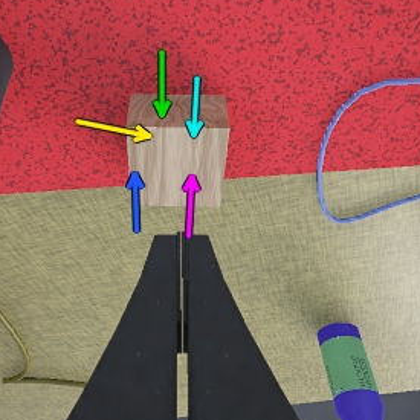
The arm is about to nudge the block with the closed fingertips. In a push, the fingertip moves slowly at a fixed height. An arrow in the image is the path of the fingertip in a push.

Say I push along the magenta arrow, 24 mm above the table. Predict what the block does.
It slides, and turns counterclockwise by about 5° (seen from above).
